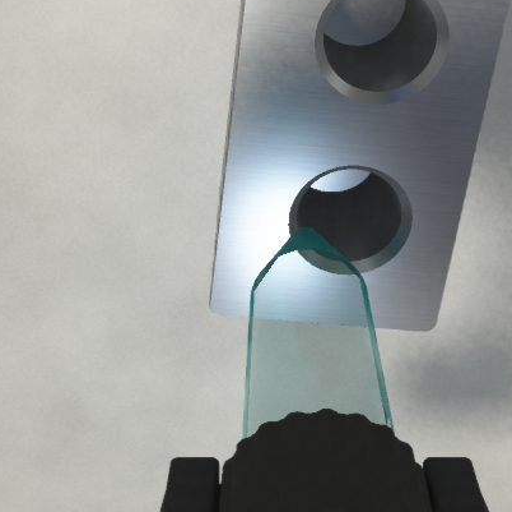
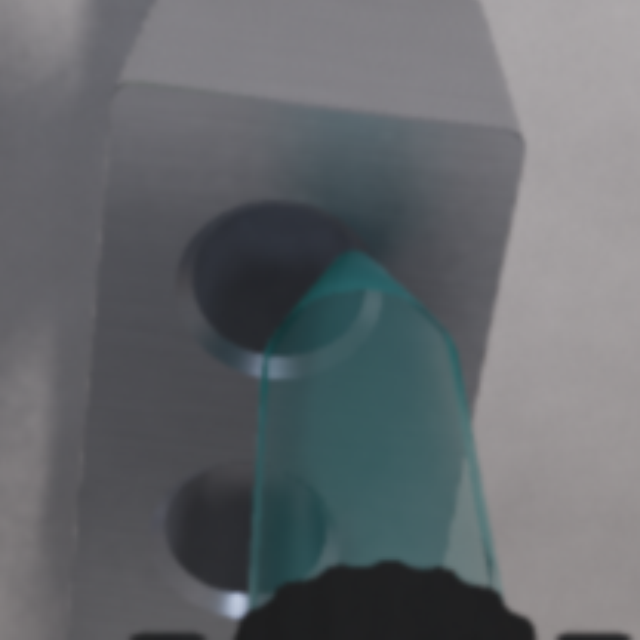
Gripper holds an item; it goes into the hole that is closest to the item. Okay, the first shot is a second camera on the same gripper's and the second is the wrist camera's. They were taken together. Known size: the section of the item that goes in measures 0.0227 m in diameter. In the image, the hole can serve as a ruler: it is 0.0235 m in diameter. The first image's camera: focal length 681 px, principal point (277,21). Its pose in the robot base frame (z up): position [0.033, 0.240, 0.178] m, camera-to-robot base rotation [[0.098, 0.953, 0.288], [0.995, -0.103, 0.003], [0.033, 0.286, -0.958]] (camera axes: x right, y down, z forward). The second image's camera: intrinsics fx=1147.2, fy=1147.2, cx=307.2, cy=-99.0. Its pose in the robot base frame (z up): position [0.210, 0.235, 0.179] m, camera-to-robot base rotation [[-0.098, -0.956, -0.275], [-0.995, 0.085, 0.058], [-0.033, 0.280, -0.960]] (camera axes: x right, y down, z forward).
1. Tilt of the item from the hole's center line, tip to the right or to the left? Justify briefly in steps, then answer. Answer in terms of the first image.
Tip at (305,237)
50 mm back along its center line: (317,433)
If it were straight, that would be at (328,434)
The difference has a component of 10.4 px to the left
At about 6.65 px/mm, that's 10.4 / 6.65 = 1.6 mm
Its rear end leans asin(1.6 / 50) = 2° that way, so its tip points to the right
Answer: Right
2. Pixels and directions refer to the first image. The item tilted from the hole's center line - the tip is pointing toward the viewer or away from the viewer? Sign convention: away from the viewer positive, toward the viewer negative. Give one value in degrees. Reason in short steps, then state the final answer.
If it were straight, the item would be seen about 34° from end-on
It's seen about 34° from end-on
Its rear end leans 34 - 34 = 0°
Answer: 0
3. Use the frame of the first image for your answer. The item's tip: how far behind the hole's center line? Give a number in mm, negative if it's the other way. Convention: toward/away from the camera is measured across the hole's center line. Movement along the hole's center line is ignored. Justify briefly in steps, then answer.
The first image: tip at (305,237), hole at (350,221)
The second image: tip at (353,269), hole at (278,291)
Let g be the gap along the axis, d the offset away from the first image's camera, and s the offset to the right in the first image
s ≈ -10.5 mm
In the first image it looks 1.2 mm out along the axis: 0.56 g + 0.83 d + 0.05 s = 1.2
In the second image it looks -3.6 mm out along the axis: 0.58 g - 0.79 d + 0.21 s = -3.6
Solving: g = 0.2 mm, d = 1.9 mm
Answer: 1.9
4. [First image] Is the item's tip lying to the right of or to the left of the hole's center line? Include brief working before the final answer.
Tip at (305,237), hole at (350,221)
Gap along the axis ≈ 0.2 mm
Pushed straight in, it lands at (305,237)
Its miss has a component of 47.4 px to the left
Scale that way ≈ 4.54 px/mm
Offset = 47.4 / 4.54 = 10.4 mm
Answer: Left
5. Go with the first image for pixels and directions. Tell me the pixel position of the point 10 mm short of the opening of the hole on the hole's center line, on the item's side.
(356,249)
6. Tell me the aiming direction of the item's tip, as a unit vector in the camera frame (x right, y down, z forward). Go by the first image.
[0.00, -0.28, 0.96]
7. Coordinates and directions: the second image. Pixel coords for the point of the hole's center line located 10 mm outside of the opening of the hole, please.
(273,340)
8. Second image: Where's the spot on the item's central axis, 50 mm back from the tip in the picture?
(375,600)
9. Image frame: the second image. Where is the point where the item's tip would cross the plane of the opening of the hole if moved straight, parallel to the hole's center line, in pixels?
(353,268)
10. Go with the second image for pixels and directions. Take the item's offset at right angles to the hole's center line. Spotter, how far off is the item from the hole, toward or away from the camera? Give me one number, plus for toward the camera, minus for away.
+4.1 mm
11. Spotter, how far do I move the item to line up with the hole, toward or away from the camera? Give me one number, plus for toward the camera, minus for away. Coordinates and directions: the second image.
-4.1 mm
